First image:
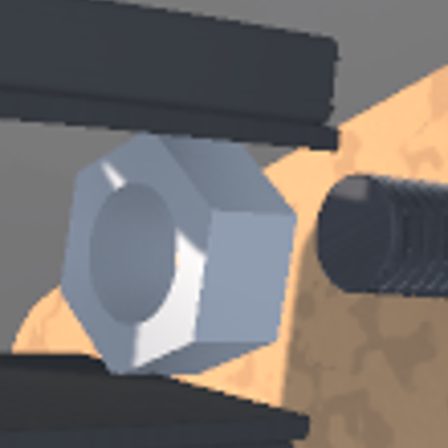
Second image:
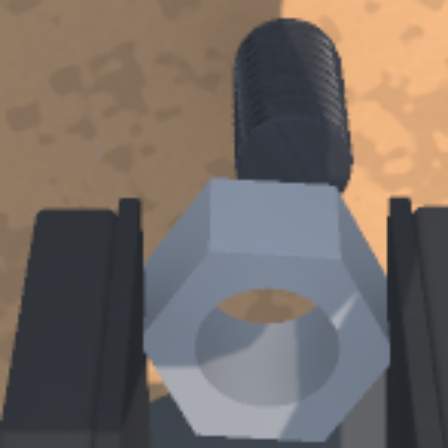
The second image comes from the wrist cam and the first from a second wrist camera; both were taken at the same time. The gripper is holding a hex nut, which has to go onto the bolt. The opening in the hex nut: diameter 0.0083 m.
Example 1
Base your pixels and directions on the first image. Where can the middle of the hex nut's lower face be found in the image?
[219, 256]

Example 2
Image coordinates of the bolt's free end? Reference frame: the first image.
[351, 232]

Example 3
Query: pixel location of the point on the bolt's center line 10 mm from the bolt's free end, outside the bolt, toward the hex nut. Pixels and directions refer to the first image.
[231, 221]

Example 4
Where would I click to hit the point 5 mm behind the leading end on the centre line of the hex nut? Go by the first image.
[155, 254]

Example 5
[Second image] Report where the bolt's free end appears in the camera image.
[294, 168]

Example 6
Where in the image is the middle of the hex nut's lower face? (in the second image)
[266, 267]

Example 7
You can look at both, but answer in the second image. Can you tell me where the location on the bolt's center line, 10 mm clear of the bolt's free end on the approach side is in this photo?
[301, 262]

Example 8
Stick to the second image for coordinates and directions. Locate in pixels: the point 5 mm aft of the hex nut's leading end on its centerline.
[266, 326]

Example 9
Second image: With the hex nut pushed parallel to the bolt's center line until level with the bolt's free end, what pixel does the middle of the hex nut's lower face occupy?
[261, 167]

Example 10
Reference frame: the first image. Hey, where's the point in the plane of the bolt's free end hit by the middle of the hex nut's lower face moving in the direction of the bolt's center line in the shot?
[347, 265]

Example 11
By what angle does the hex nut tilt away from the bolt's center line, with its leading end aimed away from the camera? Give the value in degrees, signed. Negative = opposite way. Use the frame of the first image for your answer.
3.2

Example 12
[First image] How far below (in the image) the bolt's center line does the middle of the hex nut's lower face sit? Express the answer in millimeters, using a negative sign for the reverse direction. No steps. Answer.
2.2

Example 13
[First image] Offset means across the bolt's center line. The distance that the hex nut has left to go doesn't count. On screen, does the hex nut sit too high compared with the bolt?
No

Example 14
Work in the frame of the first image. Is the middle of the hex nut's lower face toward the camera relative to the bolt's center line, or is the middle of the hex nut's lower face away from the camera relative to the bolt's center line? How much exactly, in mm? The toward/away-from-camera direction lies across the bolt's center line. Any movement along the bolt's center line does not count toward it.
0.2 mm away

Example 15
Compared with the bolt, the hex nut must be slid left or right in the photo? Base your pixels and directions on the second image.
Right
